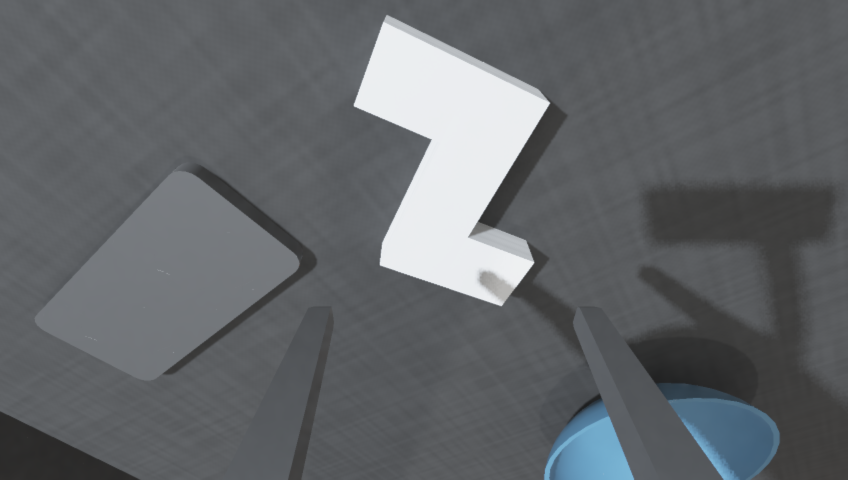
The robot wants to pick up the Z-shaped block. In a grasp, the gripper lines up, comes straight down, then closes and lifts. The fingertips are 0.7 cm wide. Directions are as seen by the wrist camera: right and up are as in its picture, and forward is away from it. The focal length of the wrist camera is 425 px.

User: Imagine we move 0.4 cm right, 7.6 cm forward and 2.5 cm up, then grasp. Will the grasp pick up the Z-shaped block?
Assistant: Yes
